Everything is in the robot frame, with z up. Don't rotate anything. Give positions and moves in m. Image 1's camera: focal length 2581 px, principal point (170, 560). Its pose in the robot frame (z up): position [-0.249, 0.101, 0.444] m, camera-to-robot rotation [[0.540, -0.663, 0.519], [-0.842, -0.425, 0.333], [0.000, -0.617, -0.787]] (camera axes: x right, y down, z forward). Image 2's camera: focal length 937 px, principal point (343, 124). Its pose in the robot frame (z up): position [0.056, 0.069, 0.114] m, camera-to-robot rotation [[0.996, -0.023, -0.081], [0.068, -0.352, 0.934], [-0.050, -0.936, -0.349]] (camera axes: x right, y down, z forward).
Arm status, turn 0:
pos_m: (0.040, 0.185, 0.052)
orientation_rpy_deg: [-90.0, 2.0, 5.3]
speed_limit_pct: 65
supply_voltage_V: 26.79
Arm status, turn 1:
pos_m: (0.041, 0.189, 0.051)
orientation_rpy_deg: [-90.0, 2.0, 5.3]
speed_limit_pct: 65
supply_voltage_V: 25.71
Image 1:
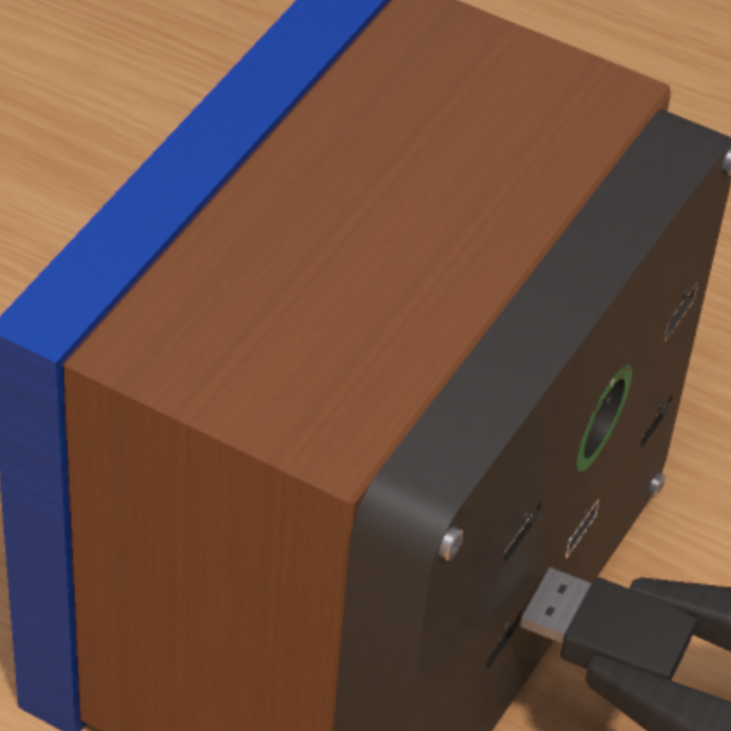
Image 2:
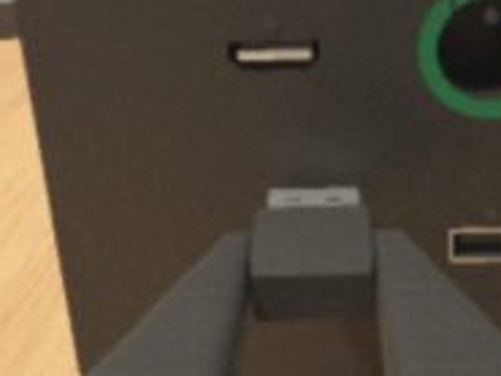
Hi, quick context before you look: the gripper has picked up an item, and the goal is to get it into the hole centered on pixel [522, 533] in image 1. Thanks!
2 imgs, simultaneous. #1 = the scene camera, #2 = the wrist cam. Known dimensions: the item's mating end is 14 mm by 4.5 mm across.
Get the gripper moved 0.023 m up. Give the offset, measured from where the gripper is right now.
(0.000, 0.000, 0.023)
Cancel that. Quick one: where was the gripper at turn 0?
(0.040, 0.185, 0.052)
